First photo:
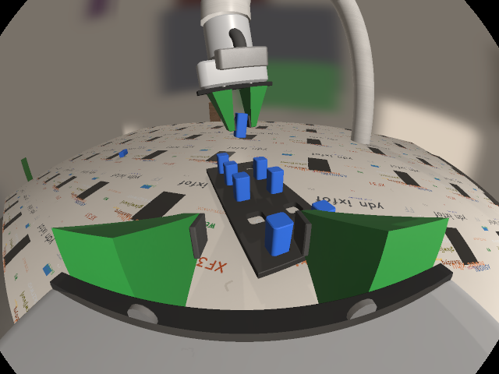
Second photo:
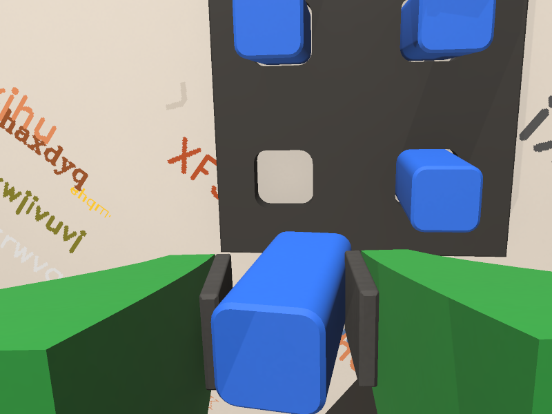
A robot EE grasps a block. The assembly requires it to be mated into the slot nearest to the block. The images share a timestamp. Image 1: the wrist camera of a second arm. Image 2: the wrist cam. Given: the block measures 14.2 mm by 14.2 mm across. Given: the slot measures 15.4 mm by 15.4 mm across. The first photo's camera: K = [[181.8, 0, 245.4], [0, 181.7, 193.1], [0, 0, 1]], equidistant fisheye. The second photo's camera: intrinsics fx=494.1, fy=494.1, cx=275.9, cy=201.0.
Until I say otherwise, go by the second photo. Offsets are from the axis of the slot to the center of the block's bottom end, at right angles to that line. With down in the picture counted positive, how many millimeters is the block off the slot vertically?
8 mm
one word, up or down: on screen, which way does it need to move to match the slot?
up
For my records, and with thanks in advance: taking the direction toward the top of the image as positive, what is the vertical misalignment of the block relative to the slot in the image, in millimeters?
-8 mm
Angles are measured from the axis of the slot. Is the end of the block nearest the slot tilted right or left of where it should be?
right
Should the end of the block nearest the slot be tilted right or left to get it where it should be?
left
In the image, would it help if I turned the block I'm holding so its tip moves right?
No
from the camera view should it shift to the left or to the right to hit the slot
to the left
